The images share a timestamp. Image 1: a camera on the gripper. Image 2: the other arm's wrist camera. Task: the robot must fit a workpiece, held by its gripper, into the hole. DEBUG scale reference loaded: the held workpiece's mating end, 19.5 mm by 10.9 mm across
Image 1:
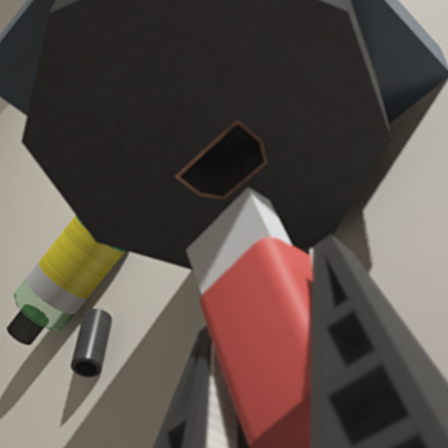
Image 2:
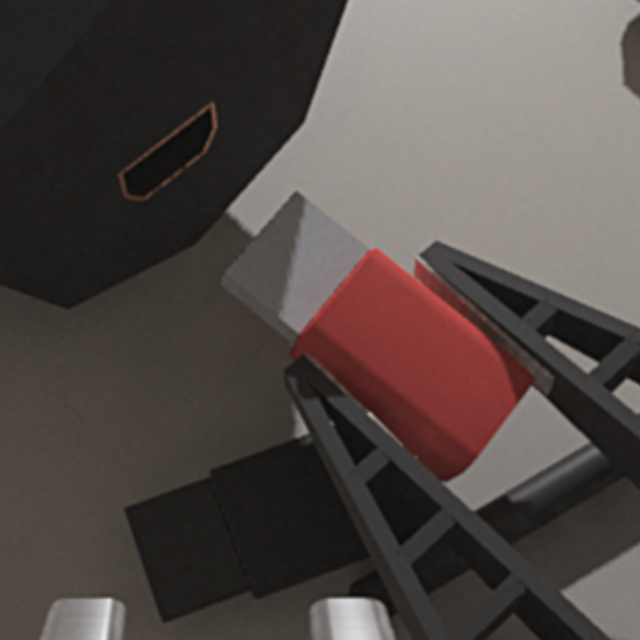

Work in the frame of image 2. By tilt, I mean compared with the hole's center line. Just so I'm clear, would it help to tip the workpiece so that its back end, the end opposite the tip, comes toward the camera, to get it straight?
Yes
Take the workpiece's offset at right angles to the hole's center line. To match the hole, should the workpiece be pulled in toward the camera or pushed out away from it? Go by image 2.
Pulled in
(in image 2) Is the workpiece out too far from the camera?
Yes
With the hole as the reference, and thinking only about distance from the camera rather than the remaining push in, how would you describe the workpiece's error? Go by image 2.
Further from the camera than the target
